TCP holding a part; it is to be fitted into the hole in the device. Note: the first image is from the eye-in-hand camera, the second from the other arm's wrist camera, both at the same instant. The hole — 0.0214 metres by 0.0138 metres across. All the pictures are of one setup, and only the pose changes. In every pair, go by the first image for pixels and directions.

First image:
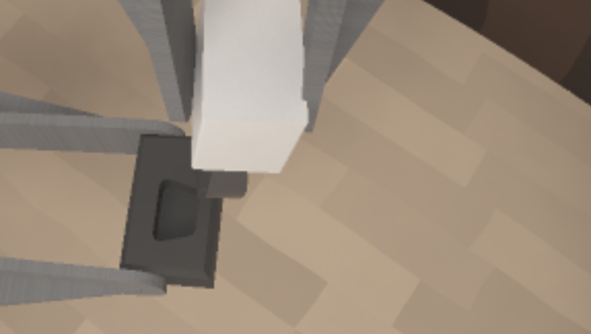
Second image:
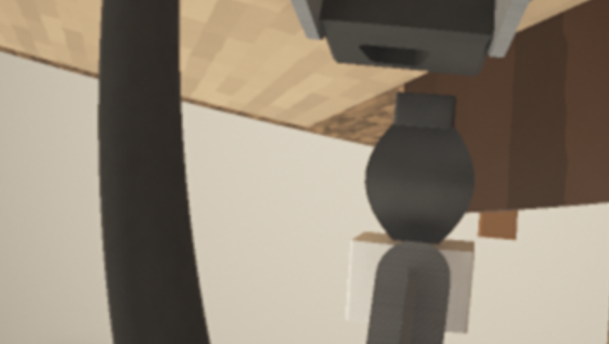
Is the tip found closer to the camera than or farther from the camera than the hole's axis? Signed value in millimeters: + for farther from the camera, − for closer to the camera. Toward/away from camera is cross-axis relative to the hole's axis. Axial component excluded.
5.7
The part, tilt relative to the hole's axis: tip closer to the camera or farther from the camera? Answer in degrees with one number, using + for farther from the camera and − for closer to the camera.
3
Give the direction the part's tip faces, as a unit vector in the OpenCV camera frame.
[-0.18, 0.36, 0.92]
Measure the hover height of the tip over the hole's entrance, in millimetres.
7.8

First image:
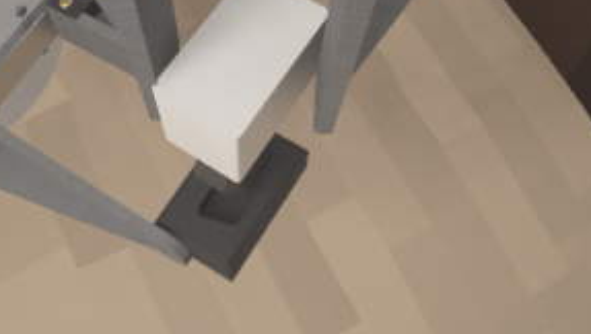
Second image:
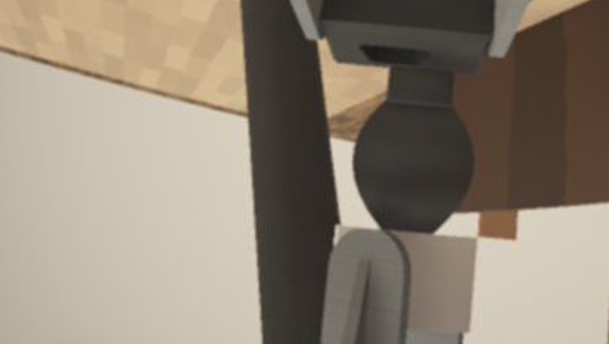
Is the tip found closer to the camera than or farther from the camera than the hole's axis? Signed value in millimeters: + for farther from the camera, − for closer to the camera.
6.5
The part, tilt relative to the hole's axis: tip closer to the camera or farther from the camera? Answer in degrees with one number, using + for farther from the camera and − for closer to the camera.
1
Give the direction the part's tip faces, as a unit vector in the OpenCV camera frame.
[-0.02, 0.33, 0.94]
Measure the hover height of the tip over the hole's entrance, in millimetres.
5.1

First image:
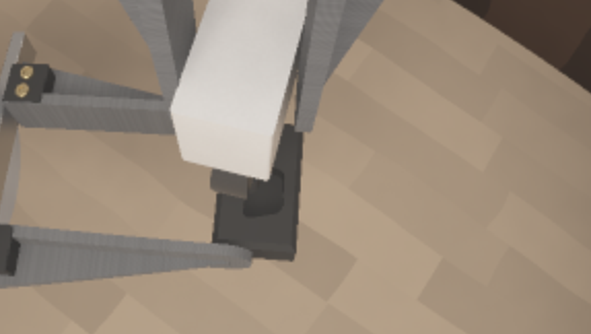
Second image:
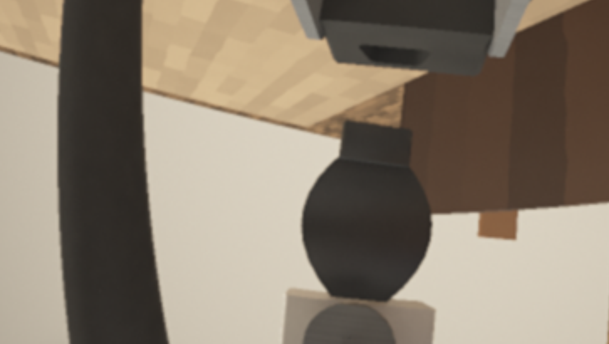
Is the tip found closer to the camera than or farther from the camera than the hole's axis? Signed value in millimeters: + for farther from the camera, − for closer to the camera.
-1.9
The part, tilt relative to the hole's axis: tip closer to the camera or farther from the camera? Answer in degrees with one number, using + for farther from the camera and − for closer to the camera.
0
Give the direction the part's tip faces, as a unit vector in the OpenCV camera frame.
[-0.02, 0.33, 0.94]
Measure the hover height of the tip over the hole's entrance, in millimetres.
24.6
